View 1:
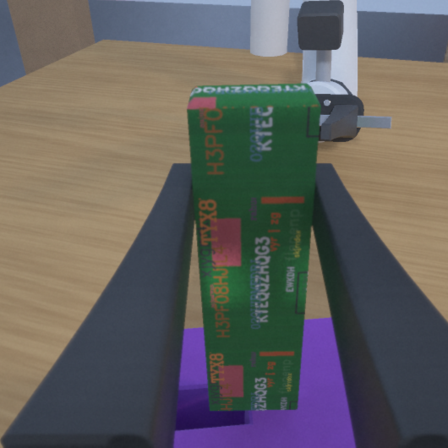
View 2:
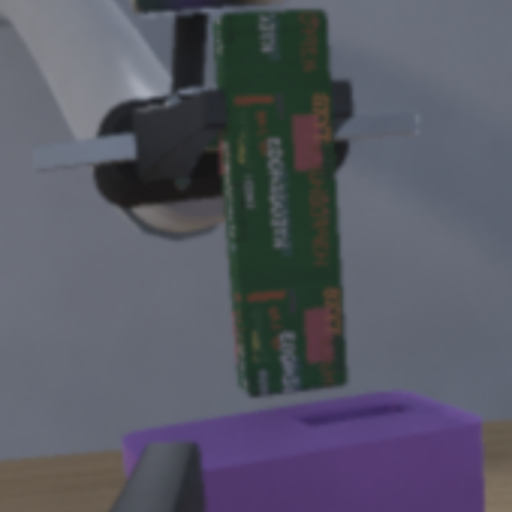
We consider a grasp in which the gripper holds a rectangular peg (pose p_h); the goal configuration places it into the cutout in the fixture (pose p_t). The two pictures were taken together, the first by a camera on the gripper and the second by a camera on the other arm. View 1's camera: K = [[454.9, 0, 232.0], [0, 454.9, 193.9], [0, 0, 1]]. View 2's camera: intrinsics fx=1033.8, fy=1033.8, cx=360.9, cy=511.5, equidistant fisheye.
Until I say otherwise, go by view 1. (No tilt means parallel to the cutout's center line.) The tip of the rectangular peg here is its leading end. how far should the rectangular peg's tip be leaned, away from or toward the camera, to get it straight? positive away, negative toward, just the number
+2°
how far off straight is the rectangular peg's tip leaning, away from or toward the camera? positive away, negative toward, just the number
-2°
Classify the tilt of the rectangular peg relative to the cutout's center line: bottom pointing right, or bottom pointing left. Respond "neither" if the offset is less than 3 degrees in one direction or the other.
neither
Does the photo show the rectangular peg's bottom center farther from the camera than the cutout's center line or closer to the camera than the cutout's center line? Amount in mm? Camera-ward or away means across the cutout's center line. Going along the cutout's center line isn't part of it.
2.2 mm closer
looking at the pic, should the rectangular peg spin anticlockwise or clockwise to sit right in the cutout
anticlockwise
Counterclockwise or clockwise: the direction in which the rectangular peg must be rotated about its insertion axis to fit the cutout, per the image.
counterclockwise
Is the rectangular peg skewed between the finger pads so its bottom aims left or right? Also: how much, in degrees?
1 degree right
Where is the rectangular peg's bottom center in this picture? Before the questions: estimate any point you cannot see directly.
(252, 393)
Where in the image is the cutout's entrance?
(205, 405)
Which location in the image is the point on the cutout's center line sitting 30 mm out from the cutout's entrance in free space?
(201, 347)
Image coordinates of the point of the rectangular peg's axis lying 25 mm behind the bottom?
(252, 340)
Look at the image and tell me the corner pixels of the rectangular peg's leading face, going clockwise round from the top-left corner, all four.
(214, 380), (289, 378), (293, 408), (213, 409)
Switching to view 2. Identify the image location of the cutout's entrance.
(353, 412)
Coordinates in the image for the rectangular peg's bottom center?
(292, 388)
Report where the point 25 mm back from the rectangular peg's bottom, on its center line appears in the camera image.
(286, 297)
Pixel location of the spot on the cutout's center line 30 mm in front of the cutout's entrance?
(344, 305)
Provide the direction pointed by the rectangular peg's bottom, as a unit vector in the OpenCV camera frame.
[0.05, 0.94, 0.33]
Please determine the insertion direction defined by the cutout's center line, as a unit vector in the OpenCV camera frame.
[0.08, 0.95, 0.30]
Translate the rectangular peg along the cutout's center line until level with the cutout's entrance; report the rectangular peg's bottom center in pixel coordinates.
(295, 419)
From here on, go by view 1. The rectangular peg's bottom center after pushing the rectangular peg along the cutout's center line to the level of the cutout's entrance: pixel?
(252, 409)
